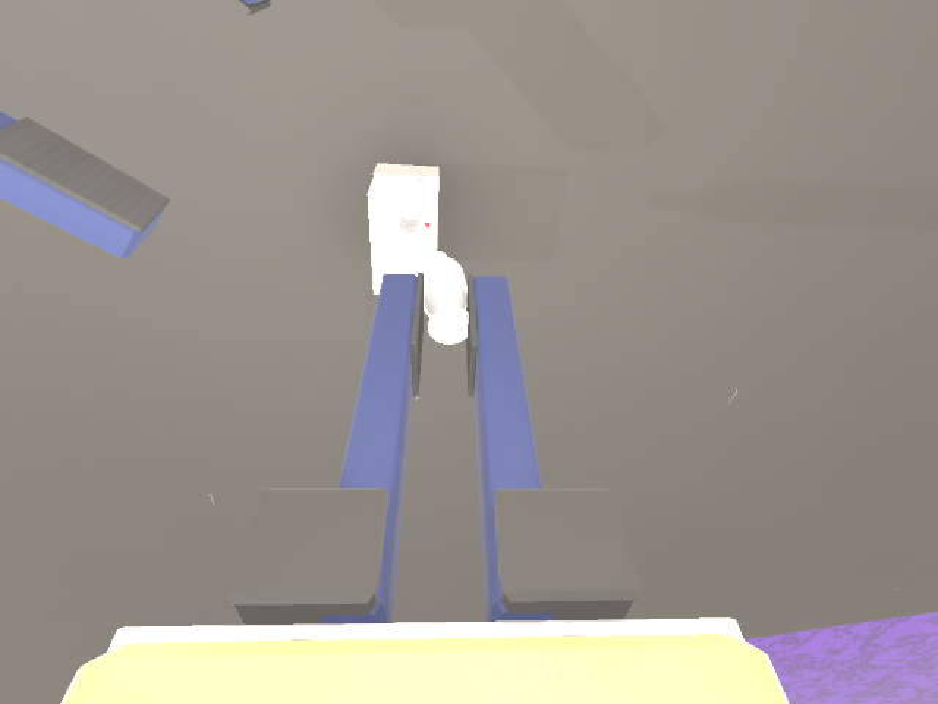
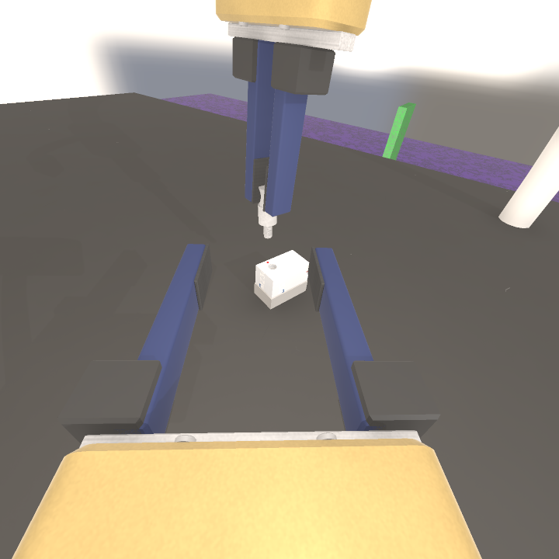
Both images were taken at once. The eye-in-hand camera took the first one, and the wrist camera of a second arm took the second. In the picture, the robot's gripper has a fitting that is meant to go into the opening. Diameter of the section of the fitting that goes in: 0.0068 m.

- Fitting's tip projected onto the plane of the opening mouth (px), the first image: [438, 230]
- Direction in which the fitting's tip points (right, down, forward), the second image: [0.00, 0.79, 0.62]

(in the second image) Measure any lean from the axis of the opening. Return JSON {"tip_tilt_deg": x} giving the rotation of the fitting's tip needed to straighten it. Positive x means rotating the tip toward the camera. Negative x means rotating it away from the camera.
{"tip_tilt_deg": -5}
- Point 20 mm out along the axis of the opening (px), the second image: [273, 247]
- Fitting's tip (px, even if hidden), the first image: [437, 258]
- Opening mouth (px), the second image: [272, 266]

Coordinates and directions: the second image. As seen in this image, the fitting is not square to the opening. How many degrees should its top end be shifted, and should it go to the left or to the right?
4 degrees, to the right
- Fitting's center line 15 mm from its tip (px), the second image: [267, 219]
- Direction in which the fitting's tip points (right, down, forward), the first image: [-0.15, -0.60, 0.79]
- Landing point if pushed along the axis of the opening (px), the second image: [266, 259]

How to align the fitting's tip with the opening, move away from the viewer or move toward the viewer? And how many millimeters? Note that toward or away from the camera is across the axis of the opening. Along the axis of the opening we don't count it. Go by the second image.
9.7 mm toward

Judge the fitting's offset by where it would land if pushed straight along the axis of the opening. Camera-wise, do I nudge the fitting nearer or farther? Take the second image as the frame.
nearer
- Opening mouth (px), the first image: [409, 223]
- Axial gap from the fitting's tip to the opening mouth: 23.6 mm
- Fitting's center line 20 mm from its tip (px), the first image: [443, 288]
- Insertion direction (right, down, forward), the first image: [-0.04, -0.60, 0.80]
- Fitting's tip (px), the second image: [267, 236]
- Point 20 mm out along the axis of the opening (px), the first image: [405, 247]

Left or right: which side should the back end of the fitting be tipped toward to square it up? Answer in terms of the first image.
Left

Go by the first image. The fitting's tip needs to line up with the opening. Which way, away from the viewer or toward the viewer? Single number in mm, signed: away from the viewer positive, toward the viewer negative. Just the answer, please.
-0.9
